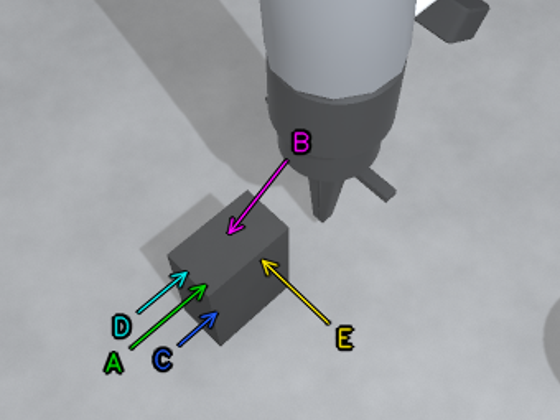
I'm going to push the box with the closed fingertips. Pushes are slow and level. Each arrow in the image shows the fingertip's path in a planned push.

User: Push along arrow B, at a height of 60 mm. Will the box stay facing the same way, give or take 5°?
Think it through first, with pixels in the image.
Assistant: The push goes from (286, 160) to (229, 232).
In the image, it goes mostly down.
The center of mass is at (233, 271). Projected to the push's height, it's at (231, 258).
The push's line passes left of the center of mass.
Pushing down, left of the center of mass, turns it counterclockwise.
Answer: No
